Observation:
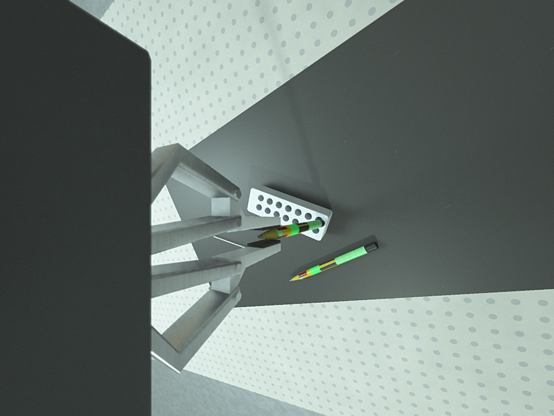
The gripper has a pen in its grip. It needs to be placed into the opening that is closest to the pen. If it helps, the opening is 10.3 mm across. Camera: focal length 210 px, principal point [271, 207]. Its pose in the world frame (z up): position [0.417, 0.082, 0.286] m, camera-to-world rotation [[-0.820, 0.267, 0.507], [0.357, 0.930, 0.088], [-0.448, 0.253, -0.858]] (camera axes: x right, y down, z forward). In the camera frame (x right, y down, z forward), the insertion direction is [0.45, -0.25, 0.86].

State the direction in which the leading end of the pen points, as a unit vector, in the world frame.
[0.03, 0.25, -0.97]

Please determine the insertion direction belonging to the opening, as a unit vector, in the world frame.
[0.00, 0.00, -1.00]

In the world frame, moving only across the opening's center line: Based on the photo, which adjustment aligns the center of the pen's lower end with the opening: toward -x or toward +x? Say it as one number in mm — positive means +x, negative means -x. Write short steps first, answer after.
Move to the right ≈ -4.5 mm, along [-0.92, 0.40, 0.00]
Move toward the bottom of the picture ≈ -1.9 mm, along [0.40, 0.92, 0.00]
x: -4.5 × -0.92 + -1.9 × 0.4 = 3.4 mm
Answer: +3.4

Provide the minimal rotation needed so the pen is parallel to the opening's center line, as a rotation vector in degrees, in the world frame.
[-15, 2, 0]

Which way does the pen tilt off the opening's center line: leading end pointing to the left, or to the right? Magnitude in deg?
4° right

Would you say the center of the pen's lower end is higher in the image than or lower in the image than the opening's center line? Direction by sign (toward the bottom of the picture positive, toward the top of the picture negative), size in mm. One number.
+1.9

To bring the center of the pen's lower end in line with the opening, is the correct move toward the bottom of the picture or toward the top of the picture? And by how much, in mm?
1.9 mm up

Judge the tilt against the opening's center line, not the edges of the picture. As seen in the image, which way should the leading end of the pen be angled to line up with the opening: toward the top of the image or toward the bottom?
top

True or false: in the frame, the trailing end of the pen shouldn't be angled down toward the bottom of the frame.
False
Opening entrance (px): [318, 220]
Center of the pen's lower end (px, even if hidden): [321, 223]
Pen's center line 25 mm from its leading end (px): [315, 224]

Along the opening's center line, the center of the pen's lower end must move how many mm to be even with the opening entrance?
Hard to tell from this far: roughly 0 to 28 mm. A closer look would help.
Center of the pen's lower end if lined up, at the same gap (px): [318, 221]
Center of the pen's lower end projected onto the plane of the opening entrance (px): [322, 222]
